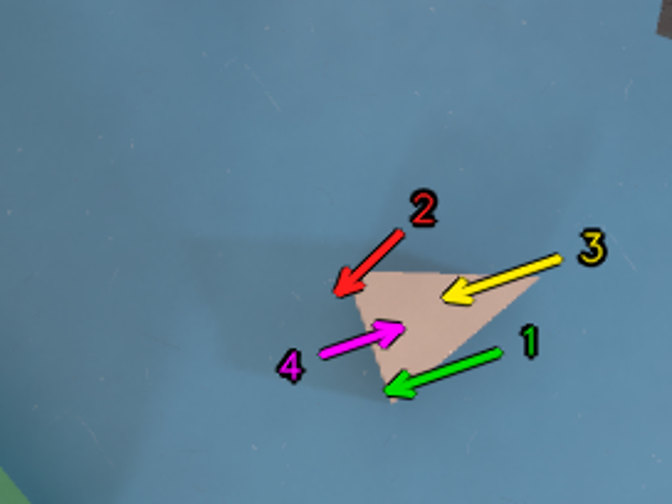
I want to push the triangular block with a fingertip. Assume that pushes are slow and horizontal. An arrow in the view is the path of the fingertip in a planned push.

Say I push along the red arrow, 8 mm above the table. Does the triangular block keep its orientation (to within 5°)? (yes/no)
no
